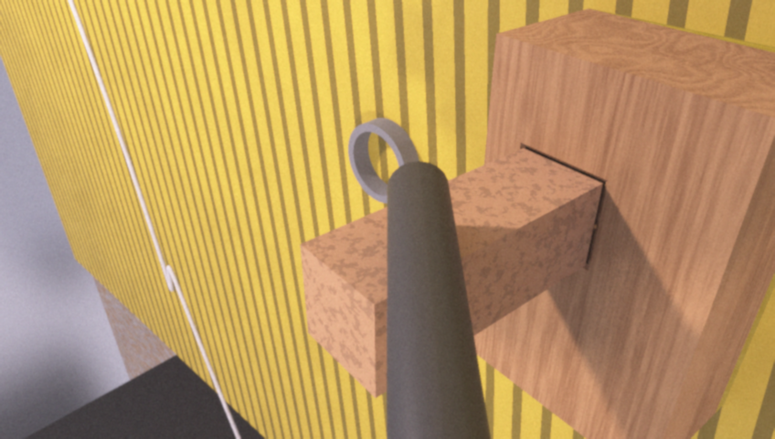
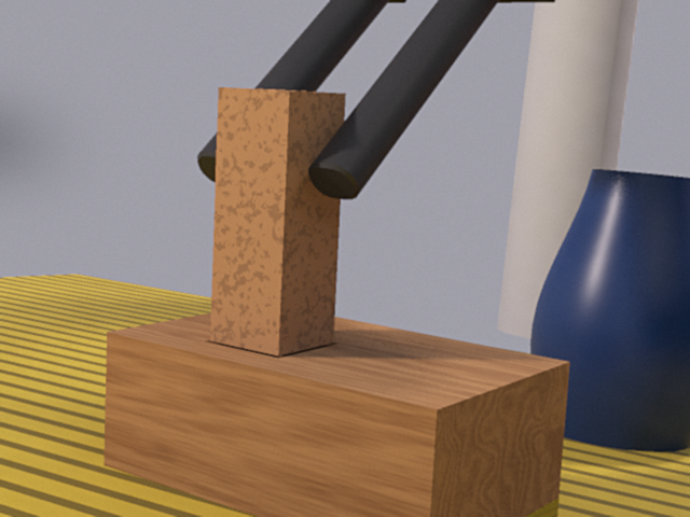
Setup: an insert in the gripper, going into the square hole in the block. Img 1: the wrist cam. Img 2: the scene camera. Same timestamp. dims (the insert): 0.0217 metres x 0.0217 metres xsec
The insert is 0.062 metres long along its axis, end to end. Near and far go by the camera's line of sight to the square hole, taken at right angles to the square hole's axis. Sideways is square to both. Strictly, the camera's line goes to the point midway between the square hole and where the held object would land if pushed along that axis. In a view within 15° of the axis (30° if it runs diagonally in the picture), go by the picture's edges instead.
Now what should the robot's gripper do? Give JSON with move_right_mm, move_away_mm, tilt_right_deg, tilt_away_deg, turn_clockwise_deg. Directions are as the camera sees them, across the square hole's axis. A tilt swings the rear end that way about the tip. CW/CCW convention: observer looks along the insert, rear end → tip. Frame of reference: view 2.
{"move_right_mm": 0.0, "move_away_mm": 0.0, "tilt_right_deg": 0, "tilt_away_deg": 0, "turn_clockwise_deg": 0}
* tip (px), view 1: [553, 206]
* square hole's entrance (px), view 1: [554, 206]
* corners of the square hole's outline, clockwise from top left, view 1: [523, 147], [603, 183], [585, 266], [513, 225]
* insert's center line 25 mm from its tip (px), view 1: [479, 245]
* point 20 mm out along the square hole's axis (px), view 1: [496, 237]
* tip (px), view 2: [272, 341]
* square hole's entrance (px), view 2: [272, 342]
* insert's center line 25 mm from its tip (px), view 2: [276, 241]
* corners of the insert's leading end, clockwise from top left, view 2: [210, 340], [267, 328], [333, 342], [278, 356]
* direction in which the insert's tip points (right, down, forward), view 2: [-0.05, 0.99, 0.14]
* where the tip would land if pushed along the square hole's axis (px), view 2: [272, 342]
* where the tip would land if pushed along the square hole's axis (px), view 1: [554, 206]
